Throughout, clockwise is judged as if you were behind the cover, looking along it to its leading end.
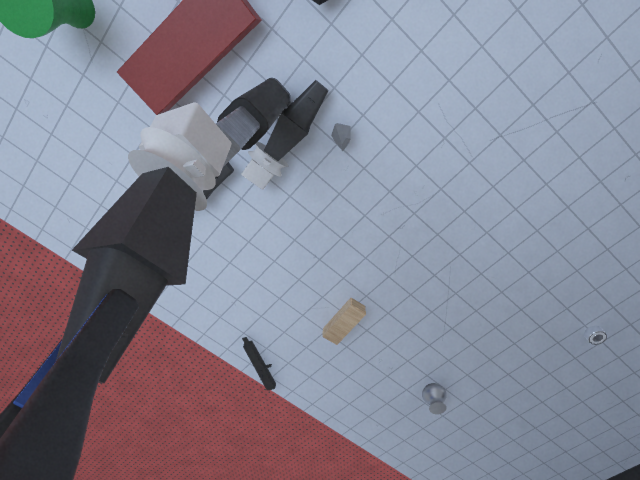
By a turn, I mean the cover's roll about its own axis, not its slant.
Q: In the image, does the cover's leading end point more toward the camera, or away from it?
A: Away
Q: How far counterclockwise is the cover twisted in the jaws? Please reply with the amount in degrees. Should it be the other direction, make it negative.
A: -15
